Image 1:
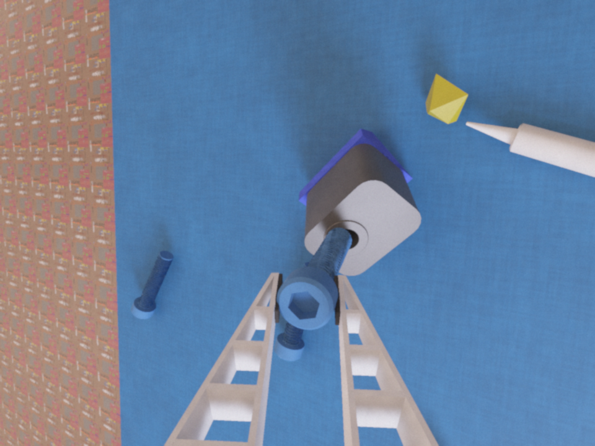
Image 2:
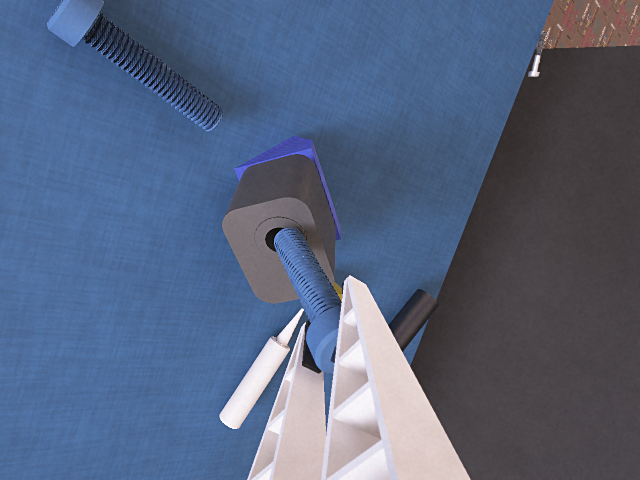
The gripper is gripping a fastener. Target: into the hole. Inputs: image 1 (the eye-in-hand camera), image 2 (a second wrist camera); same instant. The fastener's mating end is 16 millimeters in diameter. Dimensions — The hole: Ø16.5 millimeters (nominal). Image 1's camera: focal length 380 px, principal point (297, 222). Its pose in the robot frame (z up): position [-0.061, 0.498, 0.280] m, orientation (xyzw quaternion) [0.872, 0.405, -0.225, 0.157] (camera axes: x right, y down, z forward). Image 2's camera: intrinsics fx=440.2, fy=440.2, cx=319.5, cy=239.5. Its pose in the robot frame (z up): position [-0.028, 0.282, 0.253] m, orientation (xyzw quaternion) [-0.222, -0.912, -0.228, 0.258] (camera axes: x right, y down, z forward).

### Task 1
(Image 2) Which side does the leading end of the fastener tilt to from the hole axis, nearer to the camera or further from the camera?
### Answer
Further

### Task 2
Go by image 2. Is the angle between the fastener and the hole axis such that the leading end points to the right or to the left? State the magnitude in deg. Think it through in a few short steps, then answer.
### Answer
Leading end at (287, 239)
50 mm back along its center line: (318, 296)
If it were straight, that would be at (276, 304)
The difference has a component of 39.7 px to the right
At about 2.31 px/mm, that's 39.7 / 2.31 = 17.2 mm
Its rear end leans asin(17.2 / 50) = 20° that way, so its leading end points to the left
Answer: 20° left

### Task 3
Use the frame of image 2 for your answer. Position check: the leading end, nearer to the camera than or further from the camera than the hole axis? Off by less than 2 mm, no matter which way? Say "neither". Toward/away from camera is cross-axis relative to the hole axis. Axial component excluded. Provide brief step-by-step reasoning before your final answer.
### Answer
Image 2: leading end at (287, 239), hole at (280, 240)
Image 1: leading end at (339, 239), hole at (346, 239)
Let g be the gap along the axis, d the offset away from image 2's camera, and s the offset to the right in image 2
s ≈ 3.8 mm
In image 2 it looks -1.1 mm out along the axis: 0.58 g + 0.82 d - 0.01 s = -1.1
In image 1 it looks -0.7 mm out along the axis: 0.6 g - 0.18 d - 0.78 s = -0.7
Solving: g = 2.8 mm, d = -3.3 mm
Answer: Nearer
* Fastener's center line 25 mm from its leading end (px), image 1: (331, 253)
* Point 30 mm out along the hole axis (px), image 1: (349, 271)
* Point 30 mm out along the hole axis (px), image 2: (273, 275)
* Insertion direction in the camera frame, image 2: [0.04, -0.56, 0.83]
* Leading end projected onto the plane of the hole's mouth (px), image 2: (288, 236)
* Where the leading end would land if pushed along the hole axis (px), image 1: (339, 236)

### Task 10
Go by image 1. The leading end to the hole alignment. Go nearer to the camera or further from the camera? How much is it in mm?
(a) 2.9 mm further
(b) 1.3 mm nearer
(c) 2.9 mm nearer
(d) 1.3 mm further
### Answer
a

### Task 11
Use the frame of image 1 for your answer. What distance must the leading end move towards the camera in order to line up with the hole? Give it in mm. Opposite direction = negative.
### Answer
-2.9
